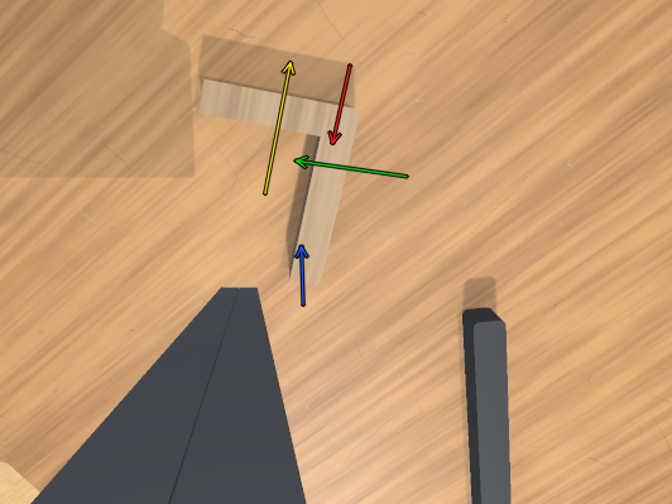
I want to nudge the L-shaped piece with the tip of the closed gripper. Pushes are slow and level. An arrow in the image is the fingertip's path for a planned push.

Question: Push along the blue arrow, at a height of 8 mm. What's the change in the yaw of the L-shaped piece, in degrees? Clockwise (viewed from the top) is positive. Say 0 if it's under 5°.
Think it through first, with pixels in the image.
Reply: The push goes from (303, 305) to (301, 246).
In the image, it goes mostly up.
The center of mass is at (299, 161).
The push's line passes through the center of mass.
Pushing up, through the center of mass, slides it with almost no turn.
Answer: 0
